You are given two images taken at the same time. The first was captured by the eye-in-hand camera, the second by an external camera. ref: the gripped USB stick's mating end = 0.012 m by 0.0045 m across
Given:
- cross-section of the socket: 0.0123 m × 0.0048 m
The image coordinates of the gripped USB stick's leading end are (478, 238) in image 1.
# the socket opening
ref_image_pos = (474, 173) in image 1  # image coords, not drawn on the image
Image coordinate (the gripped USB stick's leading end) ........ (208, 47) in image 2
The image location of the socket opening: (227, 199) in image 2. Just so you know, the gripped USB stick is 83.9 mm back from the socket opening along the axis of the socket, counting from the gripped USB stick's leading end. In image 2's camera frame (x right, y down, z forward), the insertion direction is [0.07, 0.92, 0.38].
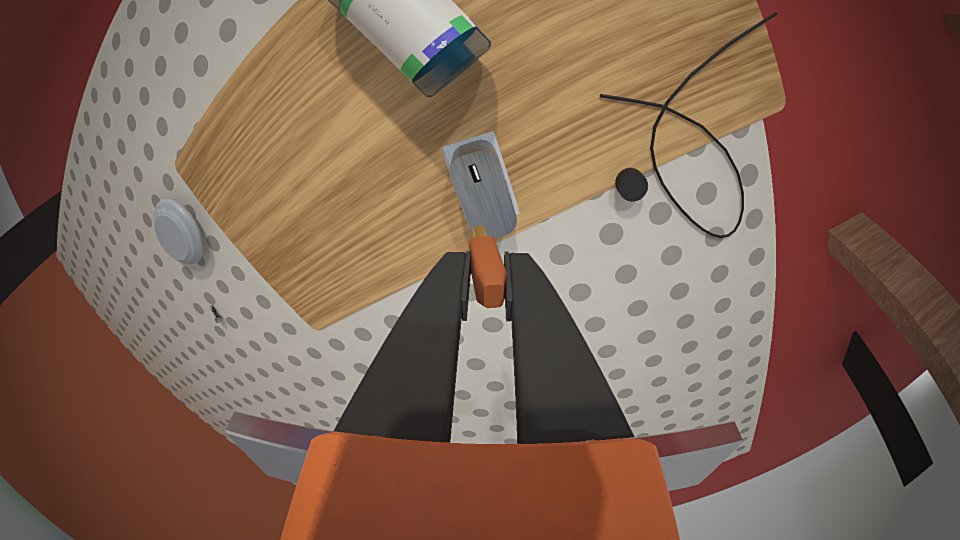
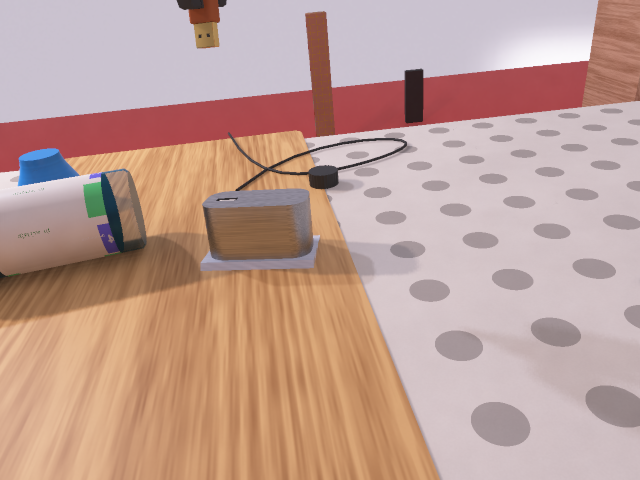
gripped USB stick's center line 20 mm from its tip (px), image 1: (484, 262)
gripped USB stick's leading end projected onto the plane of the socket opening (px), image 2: (230, 198)
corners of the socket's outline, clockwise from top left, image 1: (467, 165), (475, 163), (481, 181), (474, 183)
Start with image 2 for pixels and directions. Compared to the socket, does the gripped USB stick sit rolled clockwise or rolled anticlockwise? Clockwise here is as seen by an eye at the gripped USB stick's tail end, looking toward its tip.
clockwise
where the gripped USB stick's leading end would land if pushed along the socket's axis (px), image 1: (476, 176)
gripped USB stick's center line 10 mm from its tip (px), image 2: (205, 27)
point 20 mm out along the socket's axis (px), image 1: (474, 183)
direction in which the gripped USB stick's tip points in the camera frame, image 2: [0.06, 0.96, 0.28]
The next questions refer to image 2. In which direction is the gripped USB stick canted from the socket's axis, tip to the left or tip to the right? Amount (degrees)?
left, 2.0°
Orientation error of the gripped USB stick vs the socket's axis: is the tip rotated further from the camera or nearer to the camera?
nearer
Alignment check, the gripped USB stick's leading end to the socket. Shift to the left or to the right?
left
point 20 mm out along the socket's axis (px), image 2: (222, 166)
